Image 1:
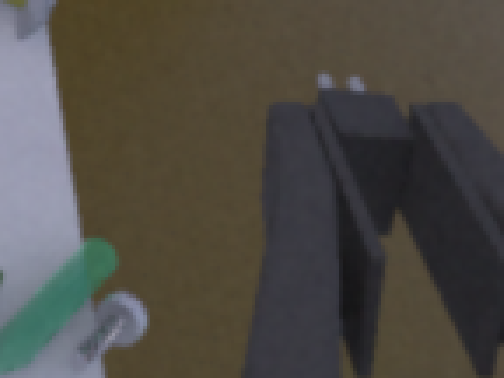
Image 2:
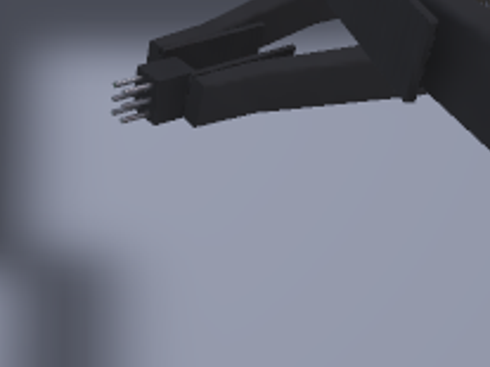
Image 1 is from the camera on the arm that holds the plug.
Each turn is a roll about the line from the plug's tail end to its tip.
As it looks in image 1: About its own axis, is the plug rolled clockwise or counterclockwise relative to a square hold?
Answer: clockwise

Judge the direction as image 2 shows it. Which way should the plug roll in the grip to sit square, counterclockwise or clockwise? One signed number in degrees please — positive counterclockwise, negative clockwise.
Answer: -7

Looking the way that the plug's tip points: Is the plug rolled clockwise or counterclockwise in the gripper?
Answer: clockwise

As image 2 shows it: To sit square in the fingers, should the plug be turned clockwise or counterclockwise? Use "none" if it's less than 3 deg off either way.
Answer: clockwise
